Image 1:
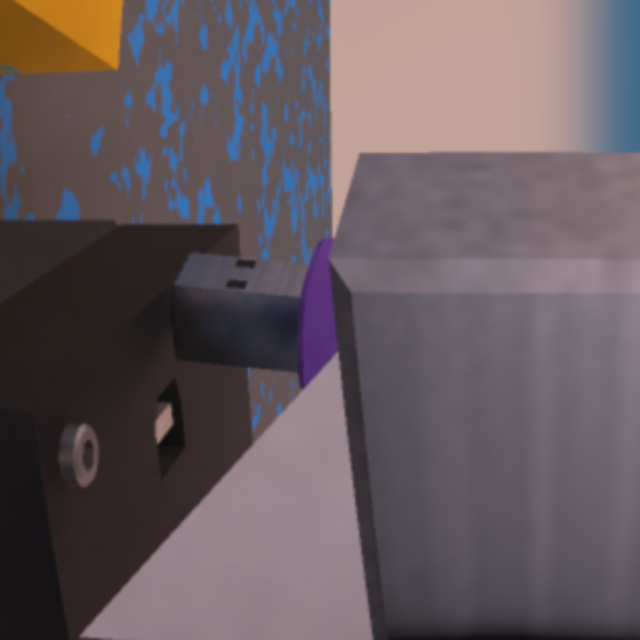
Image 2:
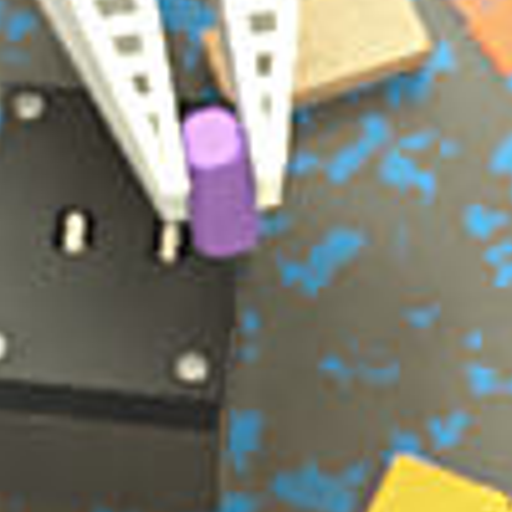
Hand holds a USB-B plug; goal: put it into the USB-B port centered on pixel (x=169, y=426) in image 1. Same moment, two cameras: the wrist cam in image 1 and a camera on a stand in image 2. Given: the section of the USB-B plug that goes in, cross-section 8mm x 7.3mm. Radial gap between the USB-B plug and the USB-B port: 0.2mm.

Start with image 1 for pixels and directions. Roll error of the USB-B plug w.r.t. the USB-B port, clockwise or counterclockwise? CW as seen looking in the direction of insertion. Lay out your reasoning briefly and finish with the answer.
Across its tip, its midline runs from (180, 268) to (185, 335)
Matched to the USB-B port, that would run from (183, 263) to (182, 340)
So it's rolled about 17° counterclockwise
=> Counterclockwise

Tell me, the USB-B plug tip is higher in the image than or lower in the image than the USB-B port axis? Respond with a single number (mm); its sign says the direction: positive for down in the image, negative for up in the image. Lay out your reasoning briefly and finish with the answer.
Tip at (183, 302), USB-B port at (169, 426)
Gap along the axis ≈ 1.7 mm
Pushed straight in, it lands at (165, 302)
Its miss has a component of 124.1 px up in the image
Scale that way ≈ 10.84 px/mm
Offset = 124.1 / 10.84 = 11.4 mm
=> -11.4

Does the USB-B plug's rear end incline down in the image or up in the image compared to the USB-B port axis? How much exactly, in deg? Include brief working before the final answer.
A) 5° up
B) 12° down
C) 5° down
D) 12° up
Tip at (183, 302)
10 mm back along its center line: (289, 312)
If it were straight, that would be at (288, 303)
The difference has a component of 9.2 px down in the image
At about 11.09 px/mm, that's 9.2 / 11.09 = 0.8 mm
Its rear end leans asin(0.8 / 10) = 5° that way, so its tip points up in the image
=> C

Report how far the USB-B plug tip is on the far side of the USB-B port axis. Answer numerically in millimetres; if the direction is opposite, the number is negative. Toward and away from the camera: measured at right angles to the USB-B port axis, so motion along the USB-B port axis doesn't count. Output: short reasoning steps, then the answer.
Image 1: tip at (183, 302), USB-B port at (169, 426)
Image 2: tip at (230, 252), USB-B port at (169, 239)
Let g be the gap along the axis, d the offset away from image 1's camera, and s the offset downward in image 1
s ≈ -11.4 mm
In image 1 it looks 0.9 mm out along the axis: 0.95 g + 0.3 d + 0.02 s = 0.9
In image 2 it looks -2.6 mm out along the axis: 0.46 g - 0.78 d + 0.41 s = -2.6
Solving: g = 1.7 mm, d = -1.7 mm
=> -1.7

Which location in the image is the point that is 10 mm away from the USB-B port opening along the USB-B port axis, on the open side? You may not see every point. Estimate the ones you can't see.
(273, 429)

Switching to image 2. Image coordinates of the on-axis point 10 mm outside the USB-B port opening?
(169, 213)

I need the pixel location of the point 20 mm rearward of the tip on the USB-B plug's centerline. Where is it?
(221, 198)

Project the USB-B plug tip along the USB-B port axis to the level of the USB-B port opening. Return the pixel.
(230, 256)
